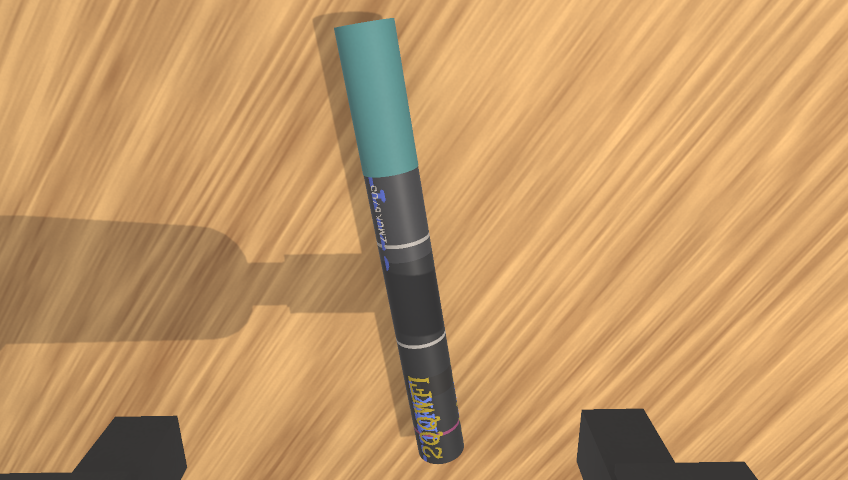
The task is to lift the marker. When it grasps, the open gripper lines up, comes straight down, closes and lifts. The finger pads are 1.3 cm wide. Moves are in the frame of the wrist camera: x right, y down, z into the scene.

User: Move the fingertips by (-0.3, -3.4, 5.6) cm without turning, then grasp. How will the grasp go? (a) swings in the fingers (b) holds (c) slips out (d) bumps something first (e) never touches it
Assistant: b

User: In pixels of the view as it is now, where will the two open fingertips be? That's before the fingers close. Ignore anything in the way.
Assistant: (251, 263) and (519, 259)
